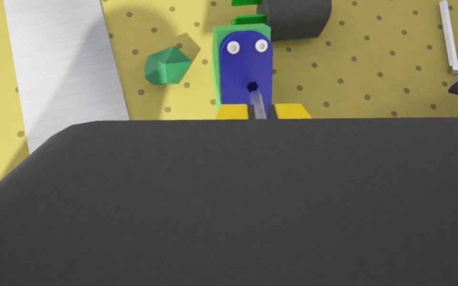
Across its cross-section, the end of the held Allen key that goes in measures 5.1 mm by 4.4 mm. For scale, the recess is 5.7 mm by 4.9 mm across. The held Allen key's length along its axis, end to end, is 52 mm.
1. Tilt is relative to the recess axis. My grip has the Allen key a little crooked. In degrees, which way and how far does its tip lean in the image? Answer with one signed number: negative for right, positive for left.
-9°
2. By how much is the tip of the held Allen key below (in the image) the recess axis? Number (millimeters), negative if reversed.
1.7
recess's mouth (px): (252, 86)
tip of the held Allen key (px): (255, 95)
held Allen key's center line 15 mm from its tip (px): (257, 107)
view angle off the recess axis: 21 degrees
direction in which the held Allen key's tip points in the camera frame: [0.02, -0.46, 0.89]
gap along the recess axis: 6.8 mm
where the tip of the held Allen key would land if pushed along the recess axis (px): (252, 90)
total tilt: 9 degrees
